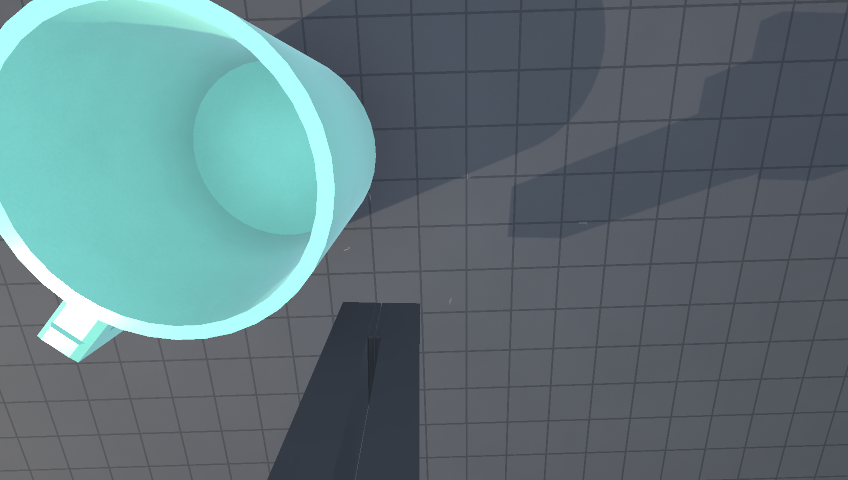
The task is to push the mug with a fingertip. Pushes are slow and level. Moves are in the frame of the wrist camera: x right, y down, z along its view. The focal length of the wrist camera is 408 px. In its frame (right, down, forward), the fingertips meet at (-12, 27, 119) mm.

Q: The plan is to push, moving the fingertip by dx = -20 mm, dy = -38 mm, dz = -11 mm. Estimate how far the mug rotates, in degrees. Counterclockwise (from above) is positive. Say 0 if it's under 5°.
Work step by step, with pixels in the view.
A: The push goes from (381, 333) to (299, 198).
In the view, it goes mostly up.
The center of mass is at (235, 174). Projected to the push's height, it's at (197, 185).
The push's line passes right of the center of mass.
Pushing up, right of the center of mass, turns it counterclockwise.
Answer: 24

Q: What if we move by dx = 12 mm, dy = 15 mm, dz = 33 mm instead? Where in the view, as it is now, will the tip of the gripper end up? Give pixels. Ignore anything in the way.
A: (423, 352)

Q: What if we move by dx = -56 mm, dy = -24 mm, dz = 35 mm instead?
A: (242, 249)

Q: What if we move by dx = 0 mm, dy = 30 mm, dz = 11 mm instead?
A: (385, 420)

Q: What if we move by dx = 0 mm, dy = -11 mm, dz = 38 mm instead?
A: (392, 282)

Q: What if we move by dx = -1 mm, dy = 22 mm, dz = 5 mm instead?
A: (381, 401)

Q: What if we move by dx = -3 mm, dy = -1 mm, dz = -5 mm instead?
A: (370, 332)

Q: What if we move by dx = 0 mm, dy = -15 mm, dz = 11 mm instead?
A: (385, 277)
